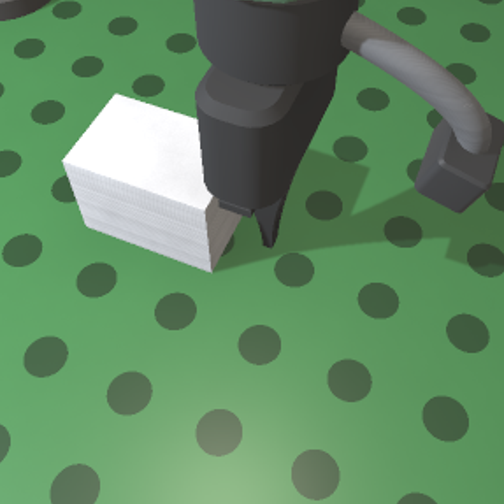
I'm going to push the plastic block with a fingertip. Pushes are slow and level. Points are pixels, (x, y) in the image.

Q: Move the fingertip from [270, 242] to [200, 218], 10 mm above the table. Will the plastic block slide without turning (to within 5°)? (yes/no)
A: yes
